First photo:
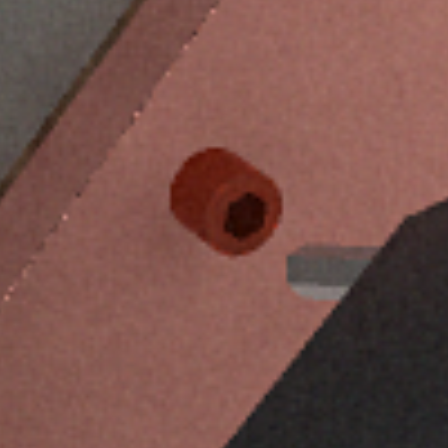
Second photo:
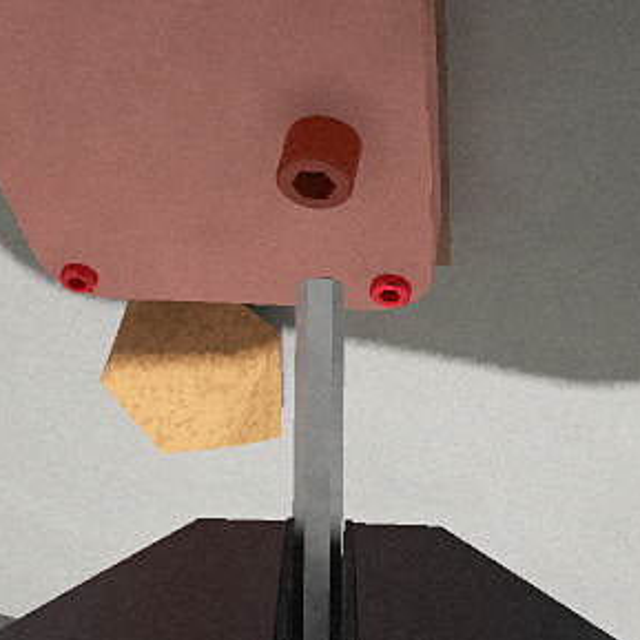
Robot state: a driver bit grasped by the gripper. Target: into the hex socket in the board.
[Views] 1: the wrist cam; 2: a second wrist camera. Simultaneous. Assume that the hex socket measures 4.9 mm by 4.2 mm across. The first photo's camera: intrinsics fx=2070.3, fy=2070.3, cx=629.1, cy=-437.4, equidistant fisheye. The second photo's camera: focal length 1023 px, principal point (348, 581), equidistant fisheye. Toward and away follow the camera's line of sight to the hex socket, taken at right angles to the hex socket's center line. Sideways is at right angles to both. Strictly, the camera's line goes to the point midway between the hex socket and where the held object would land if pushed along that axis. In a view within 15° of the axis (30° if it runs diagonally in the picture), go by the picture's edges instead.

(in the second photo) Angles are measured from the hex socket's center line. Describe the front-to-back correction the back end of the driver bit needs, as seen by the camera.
Leaning toward the camera
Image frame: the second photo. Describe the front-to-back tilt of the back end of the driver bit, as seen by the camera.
Leaning away from the camera
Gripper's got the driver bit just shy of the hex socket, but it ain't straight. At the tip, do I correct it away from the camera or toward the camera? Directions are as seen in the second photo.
Away
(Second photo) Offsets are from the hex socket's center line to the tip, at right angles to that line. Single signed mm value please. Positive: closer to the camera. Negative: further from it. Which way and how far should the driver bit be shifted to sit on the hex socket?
-1.5
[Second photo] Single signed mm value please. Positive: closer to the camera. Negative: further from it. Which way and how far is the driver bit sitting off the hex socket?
1.5
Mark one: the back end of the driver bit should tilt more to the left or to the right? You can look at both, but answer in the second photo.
left
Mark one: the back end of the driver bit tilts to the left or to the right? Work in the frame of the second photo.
right
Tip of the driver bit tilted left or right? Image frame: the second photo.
Left
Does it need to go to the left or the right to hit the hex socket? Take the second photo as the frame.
left
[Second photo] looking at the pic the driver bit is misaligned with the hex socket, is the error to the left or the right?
to the right
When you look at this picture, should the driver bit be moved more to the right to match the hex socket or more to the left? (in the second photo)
left
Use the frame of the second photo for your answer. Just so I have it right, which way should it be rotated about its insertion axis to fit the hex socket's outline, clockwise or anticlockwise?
Anticlockwise
